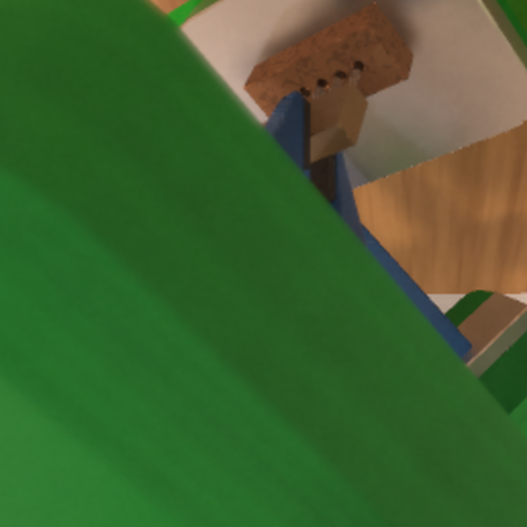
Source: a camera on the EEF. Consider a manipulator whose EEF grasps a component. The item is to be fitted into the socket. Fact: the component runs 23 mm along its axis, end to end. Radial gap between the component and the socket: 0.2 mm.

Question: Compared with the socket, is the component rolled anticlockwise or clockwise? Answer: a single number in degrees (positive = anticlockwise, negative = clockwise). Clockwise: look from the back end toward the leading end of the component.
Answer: 0.0

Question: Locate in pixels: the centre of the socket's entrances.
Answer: (322, 84)

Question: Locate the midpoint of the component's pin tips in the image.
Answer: (319, 90)

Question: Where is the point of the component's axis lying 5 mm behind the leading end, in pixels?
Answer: (314, 103)

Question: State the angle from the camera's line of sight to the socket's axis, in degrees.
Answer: 37.6

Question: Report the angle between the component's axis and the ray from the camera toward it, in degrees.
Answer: 38.0

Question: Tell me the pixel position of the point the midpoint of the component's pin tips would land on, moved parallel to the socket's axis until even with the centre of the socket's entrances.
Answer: (322, 84)
